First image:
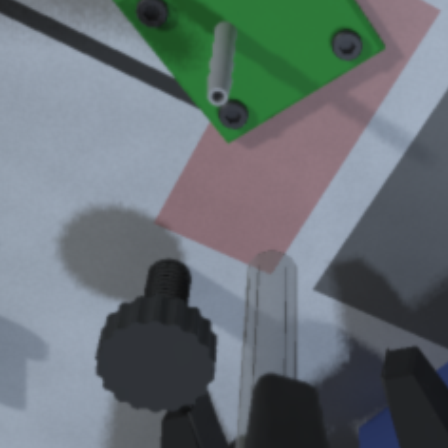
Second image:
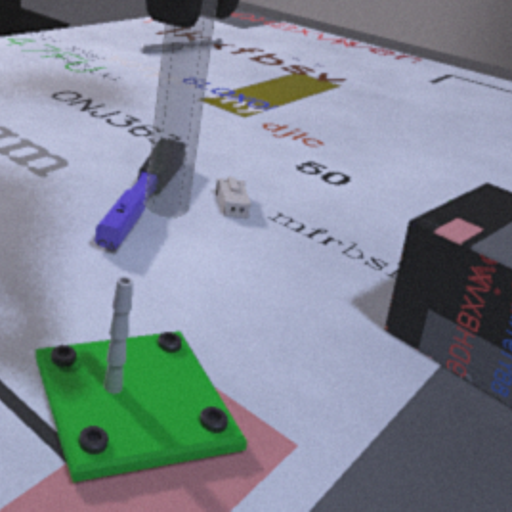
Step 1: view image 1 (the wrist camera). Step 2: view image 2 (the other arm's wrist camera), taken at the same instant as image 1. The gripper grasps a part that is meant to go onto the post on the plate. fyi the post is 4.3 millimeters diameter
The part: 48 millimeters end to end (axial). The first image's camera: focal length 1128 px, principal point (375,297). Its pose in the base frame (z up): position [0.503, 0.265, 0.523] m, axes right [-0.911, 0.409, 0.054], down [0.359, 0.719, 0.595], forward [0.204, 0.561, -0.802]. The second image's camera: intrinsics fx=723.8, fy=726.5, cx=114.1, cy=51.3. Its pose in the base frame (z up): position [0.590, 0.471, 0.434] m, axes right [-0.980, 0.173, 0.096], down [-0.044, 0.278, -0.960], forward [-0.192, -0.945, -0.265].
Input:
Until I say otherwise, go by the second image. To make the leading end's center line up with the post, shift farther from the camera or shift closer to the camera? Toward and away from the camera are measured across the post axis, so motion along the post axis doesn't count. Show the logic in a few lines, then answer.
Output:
The second image: leading end at (166,207), post at (124,280)
The first image: leading end at (272,270), post at (217,96)
Let g be the gap along the axis, d the offset away from the second image's camera, and s the offset to the right in the second image
s ≈ 6.4 mm
In the second image it looks 13.4 mm out along the axis: 0.84 g + 0.54 d - 0.01 s = 13.4
In the first image it looks 25.9 mm out along the axis: 0.45 g - 0.84 d - 0.3 s = 25.9
Solving: g = 27.8 mm, d = -18.2 mm
Answer: Farther
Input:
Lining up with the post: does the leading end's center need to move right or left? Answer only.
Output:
Left
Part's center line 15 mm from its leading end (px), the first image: (270,327)
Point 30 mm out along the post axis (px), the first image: (206,187)
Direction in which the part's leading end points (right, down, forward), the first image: [-0.05, -0.59, 0.80]
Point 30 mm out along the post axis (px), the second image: (139,151)
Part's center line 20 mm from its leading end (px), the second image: (179,102)
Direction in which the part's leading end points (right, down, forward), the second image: [-0.10, 0.96, 0.26]
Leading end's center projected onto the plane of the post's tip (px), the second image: (149,339)
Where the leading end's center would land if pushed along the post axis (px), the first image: (275,181)
